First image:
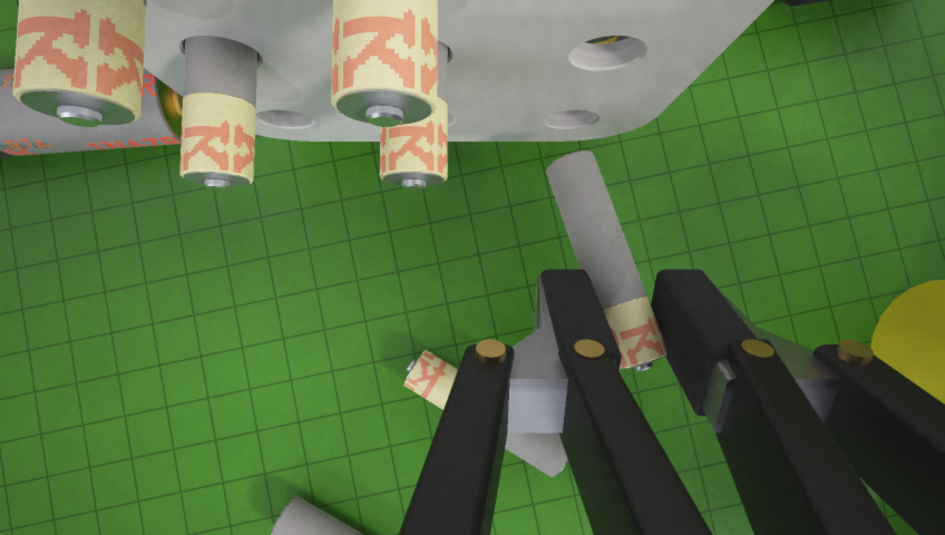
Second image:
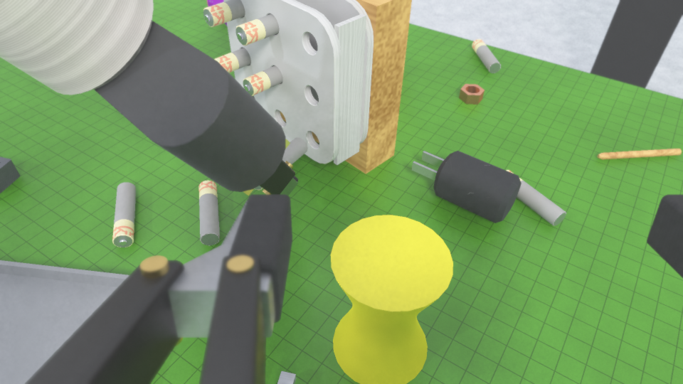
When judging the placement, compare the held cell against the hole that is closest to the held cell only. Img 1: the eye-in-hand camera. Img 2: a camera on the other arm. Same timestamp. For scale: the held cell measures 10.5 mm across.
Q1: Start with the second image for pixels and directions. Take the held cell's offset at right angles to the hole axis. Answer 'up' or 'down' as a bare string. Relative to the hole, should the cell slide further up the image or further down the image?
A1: down

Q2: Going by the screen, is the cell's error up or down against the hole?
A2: The error is up on the screen.

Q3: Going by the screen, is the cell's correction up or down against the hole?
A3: The correction is down on the screen.

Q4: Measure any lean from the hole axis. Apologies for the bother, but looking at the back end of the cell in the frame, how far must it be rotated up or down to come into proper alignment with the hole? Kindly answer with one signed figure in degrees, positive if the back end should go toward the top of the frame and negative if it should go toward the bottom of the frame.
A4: +6.6°

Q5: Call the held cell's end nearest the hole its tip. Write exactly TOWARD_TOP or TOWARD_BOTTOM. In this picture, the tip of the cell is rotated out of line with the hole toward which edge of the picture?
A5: TOWARD_TOP

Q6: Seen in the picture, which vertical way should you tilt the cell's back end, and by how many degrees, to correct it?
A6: Up, 6.6°

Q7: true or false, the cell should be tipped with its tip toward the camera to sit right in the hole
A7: true

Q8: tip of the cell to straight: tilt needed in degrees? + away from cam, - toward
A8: -17.3°
